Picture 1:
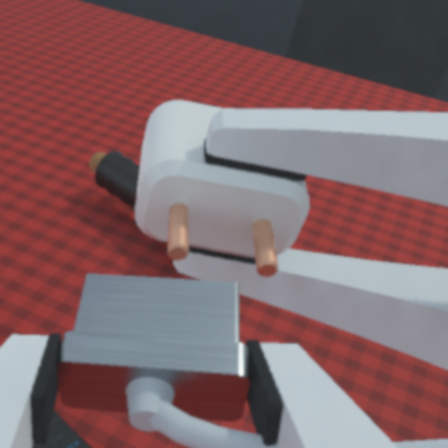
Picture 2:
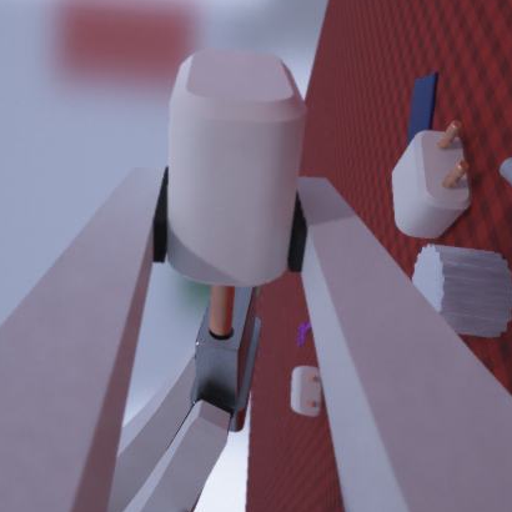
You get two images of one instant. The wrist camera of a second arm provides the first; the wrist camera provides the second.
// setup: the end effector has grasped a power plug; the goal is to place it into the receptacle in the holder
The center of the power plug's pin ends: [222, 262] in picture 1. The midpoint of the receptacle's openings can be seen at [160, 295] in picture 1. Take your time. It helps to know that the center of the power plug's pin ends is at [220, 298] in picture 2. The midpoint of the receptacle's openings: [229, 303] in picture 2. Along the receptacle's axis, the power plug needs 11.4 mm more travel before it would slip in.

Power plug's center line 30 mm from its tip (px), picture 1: [218, 184]
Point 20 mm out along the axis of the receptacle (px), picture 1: [167, 232]
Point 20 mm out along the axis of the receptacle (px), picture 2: [230, 234]
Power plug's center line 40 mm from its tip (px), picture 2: [233, 122]
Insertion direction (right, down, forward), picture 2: [0.03, 0.90, 0.44]
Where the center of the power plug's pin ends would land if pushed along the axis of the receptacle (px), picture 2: [220, 338]
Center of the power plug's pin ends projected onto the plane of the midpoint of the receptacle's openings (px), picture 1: [222, 300]
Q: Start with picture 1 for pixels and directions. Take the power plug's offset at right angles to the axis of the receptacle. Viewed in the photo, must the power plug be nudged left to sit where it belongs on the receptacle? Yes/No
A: Yes
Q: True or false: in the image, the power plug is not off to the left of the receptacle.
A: True
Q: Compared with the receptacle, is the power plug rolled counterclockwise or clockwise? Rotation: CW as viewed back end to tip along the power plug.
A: Counterclockwise
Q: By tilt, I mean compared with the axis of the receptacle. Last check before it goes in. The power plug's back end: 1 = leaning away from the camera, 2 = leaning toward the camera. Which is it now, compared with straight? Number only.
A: 1
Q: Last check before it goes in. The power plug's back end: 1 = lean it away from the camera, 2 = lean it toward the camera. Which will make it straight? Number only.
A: 2
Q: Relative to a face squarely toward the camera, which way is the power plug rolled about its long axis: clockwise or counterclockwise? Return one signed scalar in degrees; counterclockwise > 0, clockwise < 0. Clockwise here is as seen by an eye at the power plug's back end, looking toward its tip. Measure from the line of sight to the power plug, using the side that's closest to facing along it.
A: 19
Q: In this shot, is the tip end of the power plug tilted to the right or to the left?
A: It's tilted to the right.
